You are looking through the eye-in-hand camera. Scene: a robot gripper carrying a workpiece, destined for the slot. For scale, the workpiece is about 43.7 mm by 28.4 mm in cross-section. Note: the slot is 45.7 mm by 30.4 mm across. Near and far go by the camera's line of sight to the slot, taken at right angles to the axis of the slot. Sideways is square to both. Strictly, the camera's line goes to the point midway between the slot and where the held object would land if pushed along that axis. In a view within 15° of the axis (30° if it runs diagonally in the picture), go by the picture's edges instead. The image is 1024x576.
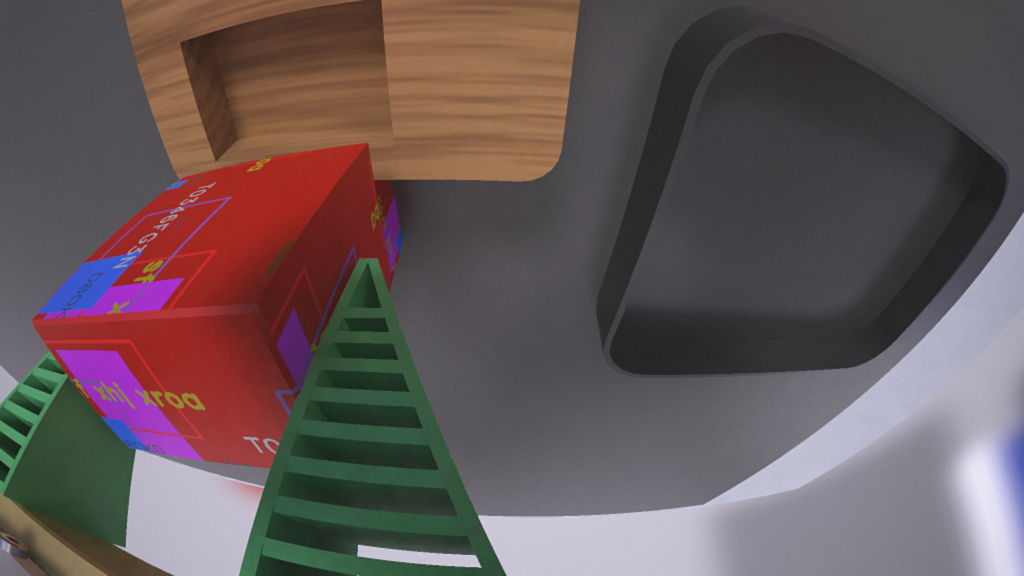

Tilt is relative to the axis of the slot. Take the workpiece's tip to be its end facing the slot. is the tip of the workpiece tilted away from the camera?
yes

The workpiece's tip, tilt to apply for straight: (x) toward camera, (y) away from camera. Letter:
x

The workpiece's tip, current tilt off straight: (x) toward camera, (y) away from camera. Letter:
y

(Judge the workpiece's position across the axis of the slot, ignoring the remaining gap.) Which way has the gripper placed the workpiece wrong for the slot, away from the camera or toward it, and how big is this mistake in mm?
Away from the camera, 15.6 mm.

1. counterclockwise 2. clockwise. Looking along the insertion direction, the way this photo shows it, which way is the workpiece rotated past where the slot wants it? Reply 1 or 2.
1

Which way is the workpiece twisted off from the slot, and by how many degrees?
Counterclockwise, 3°

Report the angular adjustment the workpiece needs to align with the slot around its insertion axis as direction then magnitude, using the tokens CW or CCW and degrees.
CW 3

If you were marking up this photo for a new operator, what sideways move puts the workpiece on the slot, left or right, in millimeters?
Left, 19.1 mm

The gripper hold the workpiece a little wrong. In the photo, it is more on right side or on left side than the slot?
Right side

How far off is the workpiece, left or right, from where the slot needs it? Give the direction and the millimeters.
19.1 mm right
